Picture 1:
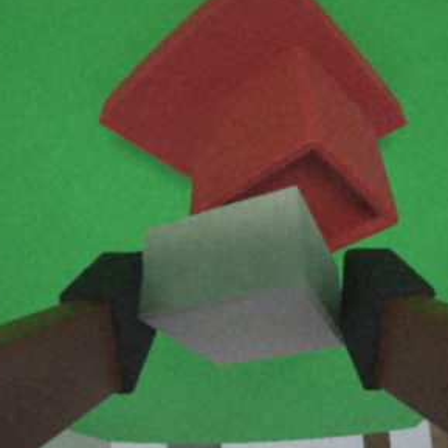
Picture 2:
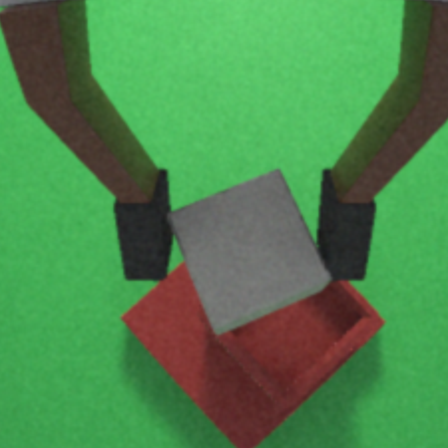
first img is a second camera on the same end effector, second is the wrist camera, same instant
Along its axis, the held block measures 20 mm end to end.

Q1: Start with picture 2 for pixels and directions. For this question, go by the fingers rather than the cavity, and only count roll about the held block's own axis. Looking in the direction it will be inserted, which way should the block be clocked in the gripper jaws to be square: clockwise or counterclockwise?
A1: Clockwise
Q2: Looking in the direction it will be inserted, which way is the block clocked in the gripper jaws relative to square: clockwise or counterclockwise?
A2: Counterclockwise
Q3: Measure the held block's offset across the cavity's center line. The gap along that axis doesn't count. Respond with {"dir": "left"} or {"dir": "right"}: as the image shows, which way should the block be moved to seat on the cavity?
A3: {"dir": "right"}
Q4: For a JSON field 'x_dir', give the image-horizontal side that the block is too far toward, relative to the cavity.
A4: left
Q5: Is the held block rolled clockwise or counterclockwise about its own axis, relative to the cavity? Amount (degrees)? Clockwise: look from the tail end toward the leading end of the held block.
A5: 19.4° clockwise
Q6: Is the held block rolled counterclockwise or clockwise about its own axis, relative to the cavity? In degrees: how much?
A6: 19.4° clockwise
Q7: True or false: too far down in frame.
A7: False
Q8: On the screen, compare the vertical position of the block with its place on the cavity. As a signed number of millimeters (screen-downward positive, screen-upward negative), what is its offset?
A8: -13 mm
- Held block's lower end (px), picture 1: [249, 246]
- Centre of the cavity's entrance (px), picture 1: [298, 219]
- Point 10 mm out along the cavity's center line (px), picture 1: [301, 252]
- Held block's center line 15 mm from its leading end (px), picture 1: [250, 310]
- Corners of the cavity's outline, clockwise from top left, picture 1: [208, 218], [311, 157], [381, 222], [287, 264]
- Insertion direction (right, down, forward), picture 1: [-0.01, -0.86, 0.51]
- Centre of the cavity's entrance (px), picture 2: [289, 315]
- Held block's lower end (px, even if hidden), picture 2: [247, 262]
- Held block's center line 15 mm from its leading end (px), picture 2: [247, 249]
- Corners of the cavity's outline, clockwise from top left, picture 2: [213, 312], [291, 241], [364, 317], [286, 391]
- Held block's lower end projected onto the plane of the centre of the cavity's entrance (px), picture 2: [247, 273]
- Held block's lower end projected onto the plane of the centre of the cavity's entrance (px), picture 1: [248, 187]
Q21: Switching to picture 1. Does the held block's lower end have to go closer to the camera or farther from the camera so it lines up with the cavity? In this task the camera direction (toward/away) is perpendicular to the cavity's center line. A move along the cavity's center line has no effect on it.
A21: Farther
